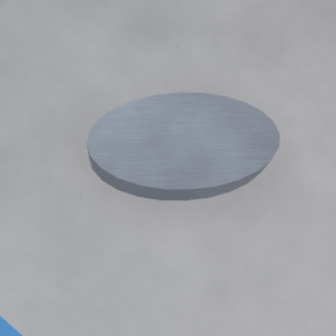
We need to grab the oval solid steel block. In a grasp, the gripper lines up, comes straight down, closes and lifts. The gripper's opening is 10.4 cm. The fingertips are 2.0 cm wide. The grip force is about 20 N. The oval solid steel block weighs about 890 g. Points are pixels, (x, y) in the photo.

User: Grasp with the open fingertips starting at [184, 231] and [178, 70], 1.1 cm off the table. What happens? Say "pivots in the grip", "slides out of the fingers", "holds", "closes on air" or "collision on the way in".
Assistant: holds
